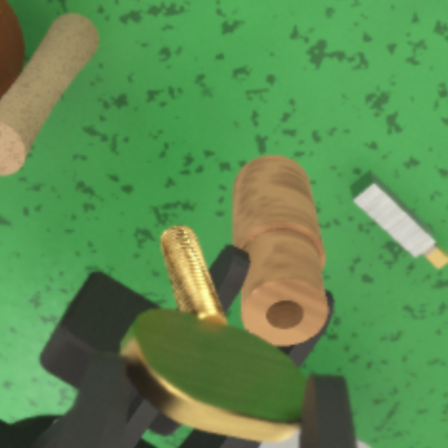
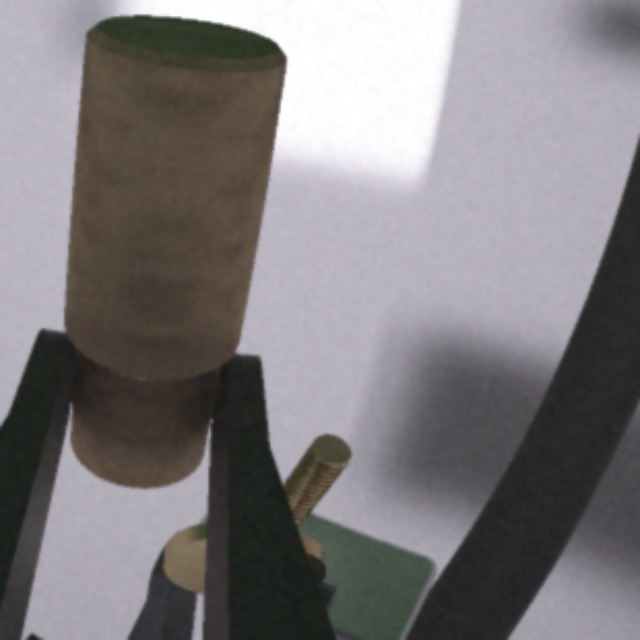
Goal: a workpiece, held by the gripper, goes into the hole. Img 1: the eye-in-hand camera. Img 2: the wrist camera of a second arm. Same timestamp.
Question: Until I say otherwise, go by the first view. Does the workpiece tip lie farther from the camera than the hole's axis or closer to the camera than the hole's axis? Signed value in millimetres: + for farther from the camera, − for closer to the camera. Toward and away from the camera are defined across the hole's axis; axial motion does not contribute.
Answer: -20
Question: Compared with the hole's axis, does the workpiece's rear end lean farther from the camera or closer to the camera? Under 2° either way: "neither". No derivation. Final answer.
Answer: neither
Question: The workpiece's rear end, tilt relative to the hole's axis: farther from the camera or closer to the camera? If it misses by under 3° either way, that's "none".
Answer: none
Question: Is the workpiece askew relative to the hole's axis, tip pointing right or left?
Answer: left
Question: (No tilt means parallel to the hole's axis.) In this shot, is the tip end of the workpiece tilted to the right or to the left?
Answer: It's tilted to the left.
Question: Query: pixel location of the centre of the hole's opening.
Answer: (285, 314)
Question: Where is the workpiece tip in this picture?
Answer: (177, 239)
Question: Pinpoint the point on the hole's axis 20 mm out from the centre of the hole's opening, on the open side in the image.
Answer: (292, 390)
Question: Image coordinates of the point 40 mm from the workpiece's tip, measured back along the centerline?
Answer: (236, 421)
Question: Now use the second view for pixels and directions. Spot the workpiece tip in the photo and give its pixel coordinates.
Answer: (333, 448)
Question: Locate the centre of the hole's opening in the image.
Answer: (137, 444)
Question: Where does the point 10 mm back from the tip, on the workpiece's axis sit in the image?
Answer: (302, 490)
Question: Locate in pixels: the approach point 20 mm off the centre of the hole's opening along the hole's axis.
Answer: (124, 543)
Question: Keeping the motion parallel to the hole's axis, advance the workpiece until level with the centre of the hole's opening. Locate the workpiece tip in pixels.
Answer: (342, 419)
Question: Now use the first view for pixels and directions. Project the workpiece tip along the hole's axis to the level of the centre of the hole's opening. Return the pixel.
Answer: (180, 222)
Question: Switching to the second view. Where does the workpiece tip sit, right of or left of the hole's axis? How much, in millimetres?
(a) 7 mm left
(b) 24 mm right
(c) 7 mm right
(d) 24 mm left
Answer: b
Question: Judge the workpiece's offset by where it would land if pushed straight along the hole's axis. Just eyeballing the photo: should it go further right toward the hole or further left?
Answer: It should go further left.
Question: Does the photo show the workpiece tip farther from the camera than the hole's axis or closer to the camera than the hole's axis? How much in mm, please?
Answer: farther, 13 mm
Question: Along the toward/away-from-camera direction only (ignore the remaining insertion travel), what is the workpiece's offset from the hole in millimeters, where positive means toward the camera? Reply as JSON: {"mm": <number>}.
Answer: {"mm": -13}
